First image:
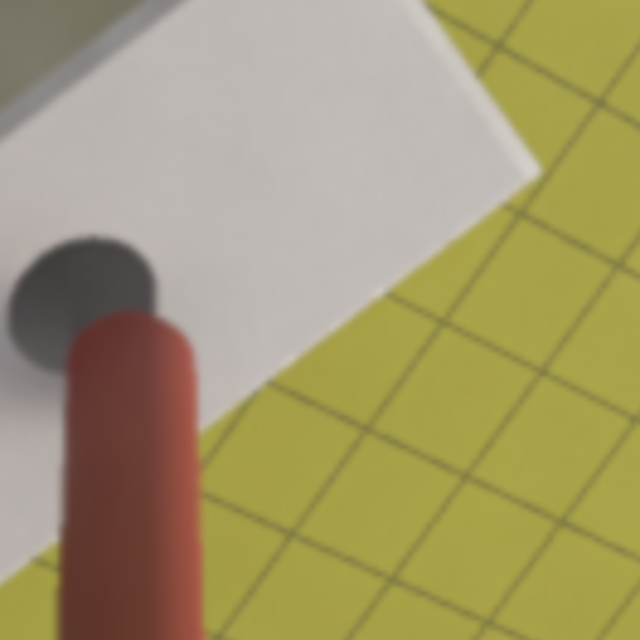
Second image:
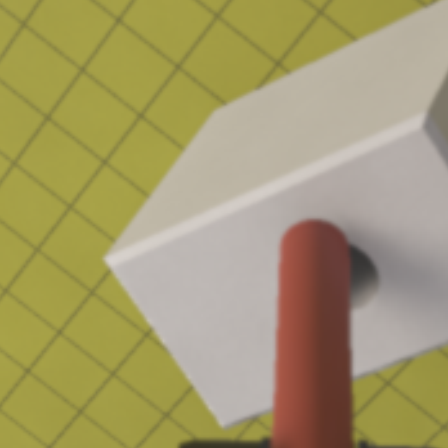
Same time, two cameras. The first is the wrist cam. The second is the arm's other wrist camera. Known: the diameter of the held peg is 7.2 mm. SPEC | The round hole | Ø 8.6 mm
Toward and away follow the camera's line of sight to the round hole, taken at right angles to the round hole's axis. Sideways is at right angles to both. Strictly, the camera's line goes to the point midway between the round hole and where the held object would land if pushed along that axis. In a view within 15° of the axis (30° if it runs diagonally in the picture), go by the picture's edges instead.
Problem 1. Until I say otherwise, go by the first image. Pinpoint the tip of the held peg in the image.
(131, 367)
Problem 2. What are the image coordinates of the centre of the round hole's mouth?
(82, 306)
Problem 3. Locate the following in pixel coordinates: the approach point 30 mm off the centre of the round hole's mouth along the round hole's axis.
(259, 629)
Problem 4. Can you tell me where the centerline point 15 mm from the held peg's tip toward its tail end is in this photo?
(130, 529)
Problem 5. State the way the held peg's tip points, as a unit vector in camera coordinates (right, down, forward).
[0.00, -0.43, 0.90]
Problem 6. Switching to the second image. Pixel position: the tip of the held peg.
(314, 248)
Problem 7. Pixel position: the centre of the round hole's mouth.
(339, 275)
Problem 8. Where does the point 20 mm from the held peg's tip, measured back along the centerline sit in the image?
(313, 365)
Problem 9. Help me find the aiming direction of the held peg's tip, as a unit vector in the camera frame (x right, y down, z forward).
[0.00, -0.43, 0.90]
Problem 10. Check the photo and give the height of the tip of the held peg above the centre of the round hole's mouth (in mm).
1 mm
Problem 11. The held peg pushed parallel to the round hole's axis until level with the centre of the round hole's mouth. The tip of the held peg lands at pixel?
(317, 242)
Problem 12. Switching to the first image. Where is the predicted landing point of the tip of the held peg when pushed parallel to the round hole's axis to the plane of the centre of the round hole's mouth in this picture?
(125, 356)
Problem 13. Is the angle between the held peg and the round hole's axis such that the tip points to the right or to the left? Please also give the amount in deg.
Right, 15.3 degrees
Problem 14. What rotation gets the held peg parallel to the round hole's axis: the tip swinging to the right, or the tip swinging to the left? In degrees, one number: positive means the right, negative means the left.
-15.3
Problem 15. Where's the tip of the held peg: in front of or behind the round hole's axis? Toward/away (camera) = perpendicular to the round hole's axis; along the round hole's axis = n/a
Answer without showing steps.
Behind
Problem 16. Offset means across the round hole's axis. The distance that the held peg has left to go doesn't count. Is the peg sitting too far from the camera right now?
Yes
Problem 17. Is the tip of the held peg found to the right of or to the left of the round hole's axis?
Right
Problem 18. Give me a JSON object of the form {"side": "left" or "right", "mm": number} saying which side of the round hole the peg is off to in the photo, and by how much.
{"side": "right", "mm": 1}
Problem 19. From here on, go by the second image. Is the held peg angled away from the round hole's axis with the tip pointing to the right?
No
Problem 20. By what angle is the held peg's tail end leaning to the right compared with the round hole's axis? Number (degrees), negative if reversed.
+15.1
